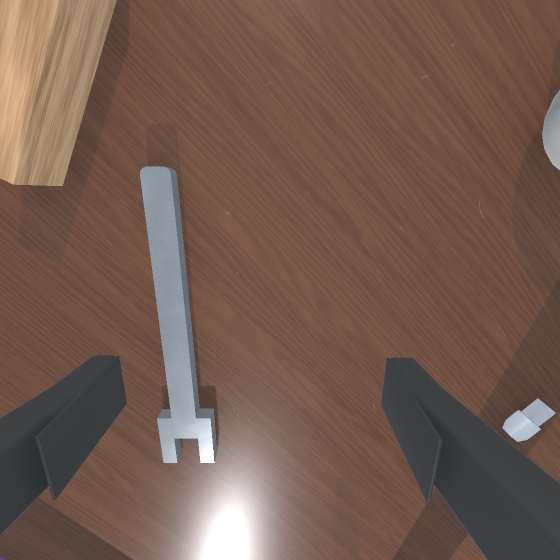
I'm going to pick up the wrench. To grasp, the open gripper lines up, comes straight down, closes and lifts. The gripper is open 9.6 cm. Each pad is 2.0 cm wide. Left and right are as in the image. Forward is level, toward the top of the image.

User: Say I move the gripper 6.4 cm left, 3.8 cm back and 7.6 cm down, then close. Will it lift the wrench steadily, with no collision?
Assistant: No

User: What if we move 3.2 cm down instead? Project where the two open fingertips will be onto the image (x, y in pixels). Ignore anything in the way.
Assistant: (157, 339) and (361, 341)

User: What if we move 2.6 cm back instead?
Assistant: (133, 438) and (377, 440)
